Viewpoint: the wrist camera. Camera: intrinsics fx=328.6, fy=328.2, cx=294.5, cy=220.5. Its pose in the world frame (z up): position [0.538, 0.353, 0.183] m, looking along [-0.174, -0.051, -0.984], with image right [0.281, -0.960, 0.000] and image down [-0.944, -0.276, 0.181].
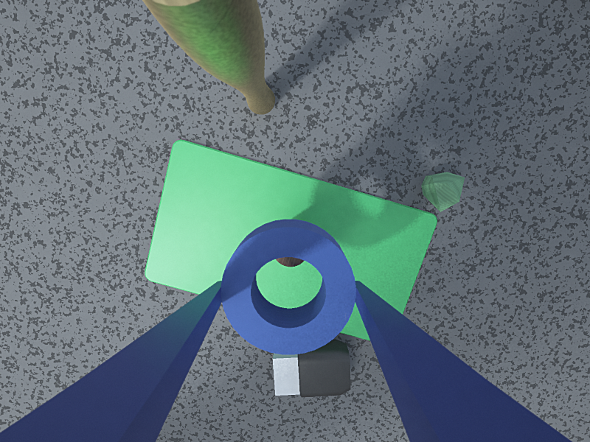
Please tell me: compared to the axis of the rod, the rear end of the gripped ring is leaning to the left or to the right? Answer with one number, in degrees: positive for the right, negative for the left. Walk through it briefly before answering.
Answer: Leading end at (289, 277)
10 mm back along its center line: (288, 286)
If it were straight, that would be at (288, 286)
The difference has a component of 0.0 px to the left
At about 2.68 px/mm, that's 0.0 / 2.68 = 0.0 mm
Its rear end leans asin(0.0 / 10) = 0° that way
So: 0
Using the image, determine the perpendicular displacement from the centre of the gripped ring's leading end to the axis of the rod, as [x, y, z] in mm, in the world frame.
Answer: [3.8, 0.9, 0.0]
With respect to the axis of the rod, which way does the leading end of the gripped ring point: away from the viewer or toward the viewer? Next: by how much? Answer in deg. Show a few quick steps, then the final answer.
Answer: If it were straight, the gripped ring would be seen about 20° from end-on
It's seen about 20° from end-on
Its rear end leans 20 - 20 = 0°
So: 0°
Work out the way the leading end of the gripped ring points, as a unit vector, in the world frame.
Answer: [0.00, 0.00, -1.00]
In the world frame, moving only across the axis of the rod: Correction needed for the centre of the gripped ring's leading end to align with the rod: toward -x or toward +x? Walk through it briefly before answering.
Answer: Move to the right ≈ 0.0 mm, along [0.23, -0.97, 0.00]
Move away from the viewer ≈ -3.9 mm, along [-0.97, -0.23, 0.00]
x: 0.0 × 0.23 + -3.9 × -0.97 = 3.8 mm
So: +x
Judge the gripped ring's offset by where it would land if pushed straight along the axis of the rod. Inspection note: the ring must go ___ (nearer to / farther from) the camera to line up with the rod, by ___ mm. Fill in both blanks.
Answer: Nearer to, 3.9 mm
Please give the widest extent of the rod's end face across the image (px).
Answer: 36
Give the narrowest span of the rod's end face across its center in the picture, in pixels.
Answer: 35
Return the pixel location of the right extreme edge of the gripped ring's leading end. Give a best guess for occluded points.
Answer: (348, 280)
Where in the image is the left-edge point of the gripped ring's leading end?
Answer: (229, 274)
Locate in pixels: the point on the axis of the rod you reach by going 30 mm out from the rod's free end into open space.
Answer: (289, 269)
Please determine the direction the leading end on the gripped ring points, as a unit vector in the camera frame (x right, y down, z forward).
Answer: [0.00, -0.18, 0.98]
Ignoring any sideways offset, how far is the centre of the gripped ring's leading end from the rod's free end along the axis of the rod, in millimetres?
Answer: 27.7 mm
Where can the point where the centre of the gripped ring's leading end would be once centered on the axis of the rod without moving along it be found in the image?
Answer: (289, 268)
